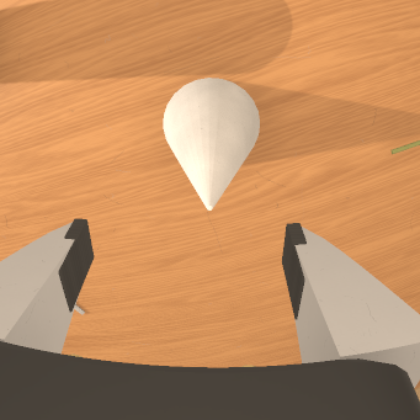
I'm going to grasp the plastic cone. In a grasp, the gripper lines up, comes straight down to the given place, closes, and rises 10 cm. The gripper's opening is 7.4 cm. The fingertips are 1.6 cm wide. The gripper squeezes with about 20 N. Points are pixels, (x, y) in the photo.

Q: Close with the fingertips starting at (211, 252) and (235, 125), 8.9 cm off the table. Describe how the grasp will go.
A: It's held firmly, and lifts cleanly.
